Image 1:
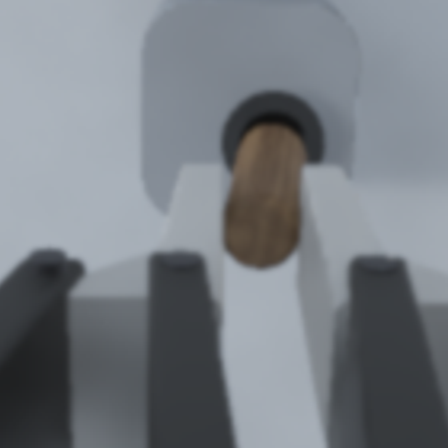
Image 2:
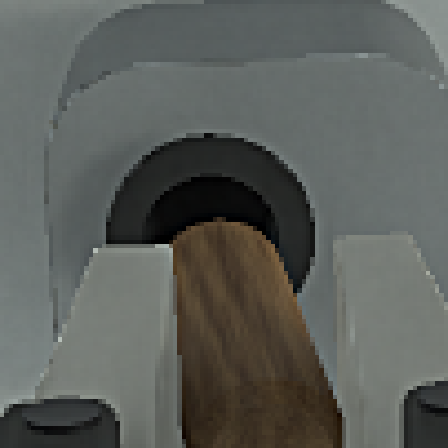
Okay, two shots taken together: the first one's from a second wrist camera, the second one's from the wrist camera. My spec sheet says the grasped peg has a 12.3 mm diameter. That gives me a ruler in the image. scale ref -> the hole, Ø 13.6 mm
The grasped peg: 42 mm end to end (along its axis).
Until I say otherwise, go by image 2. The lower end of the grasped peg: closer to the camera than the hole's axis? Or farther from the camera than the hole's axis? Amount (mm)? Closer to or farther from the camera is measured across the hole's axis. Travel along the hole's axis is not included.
0 mm
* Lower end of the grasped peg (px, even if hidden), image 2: (217, 278)
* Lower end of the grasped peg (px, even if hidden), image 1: (272, 155)
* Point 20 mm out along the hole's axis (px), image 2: (209, 312)

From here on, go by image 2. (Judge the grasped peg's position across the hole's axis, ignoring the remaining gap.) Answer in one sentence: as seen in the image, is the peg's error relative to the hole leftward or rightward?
Its error is rightward.
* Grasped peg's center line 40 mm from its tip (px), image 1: (260, 229)
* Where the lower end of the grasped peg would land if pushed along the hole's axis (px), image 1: (269, 142)
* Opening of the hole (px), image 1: (273, 144)

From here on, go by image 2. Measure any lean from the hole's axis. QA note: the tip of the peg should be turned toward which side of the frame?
Right

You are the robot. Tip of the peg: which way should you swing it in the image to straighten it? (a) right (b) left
a
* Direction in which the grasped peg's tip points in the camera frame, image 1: [0.09, -0.31, 0.95]
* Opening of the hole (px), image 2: (210, 241)
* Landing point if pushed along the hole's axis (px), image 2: (218, 245)
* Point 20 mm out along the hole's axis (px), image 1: (279, 174)
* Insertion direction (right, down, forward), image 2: [0.03, -0.20, 0.98]
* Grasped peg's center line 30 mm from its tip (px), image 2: (253, 399)

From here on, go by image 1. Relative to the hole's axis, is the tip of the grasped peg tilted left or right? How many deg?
Right, 5 deg

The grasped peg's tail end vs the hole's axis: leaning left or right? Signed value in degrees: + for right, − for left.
-5
